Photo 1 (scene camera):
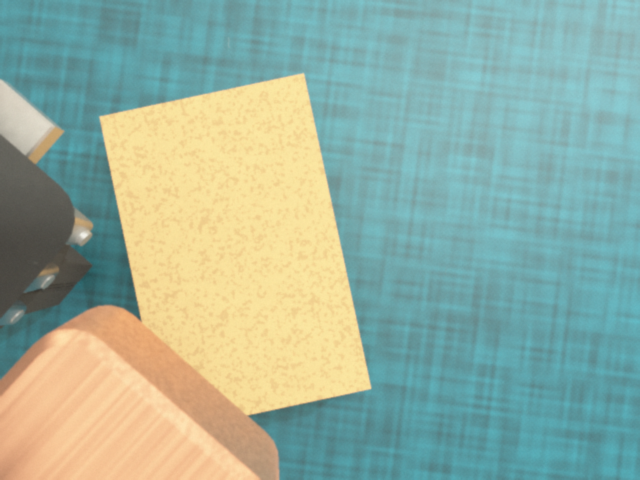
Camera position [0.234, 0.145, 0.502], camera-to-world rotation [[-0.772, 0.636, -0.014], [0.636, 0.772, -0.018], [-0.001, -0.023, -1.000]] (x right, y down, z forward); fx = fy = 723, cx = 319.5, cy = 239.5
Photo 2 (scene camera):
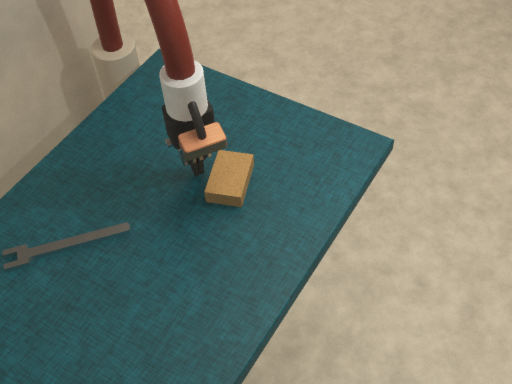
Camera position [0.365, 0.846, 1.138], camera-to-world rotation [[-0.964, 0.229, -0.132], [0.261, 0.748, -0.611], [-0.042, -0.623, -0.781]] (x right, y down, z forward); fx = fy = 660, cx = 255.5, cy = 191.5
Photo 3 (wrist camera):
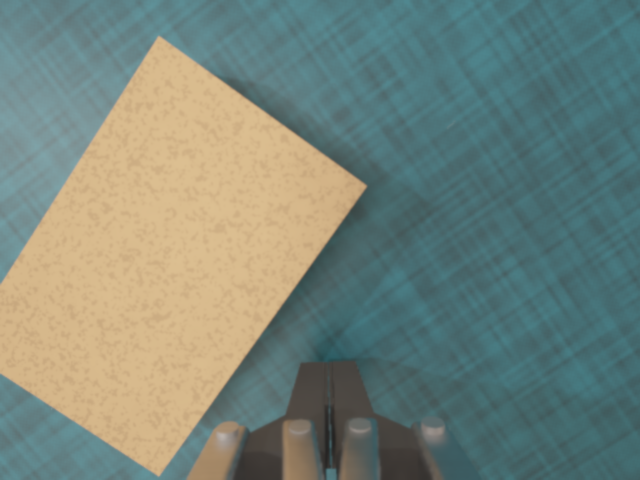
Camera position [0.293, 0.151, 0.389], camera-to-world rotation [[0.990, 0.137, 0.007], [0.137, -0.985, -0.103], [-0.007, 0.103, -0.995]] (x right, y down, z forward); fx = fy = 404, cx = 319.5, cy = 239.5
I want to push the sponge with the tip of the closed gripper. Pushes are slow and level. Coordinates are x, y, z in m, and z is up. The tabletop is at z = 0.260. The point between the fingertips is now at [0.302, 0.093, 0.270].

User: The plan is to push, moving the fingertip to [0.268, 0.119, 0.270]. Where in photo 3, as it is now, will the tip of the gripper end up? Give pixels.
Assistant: [227, 292]

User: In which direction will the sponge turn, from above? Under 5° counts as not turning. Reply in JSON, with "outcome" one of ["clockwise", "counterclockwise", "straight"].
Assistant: {"outcome": "straight"}
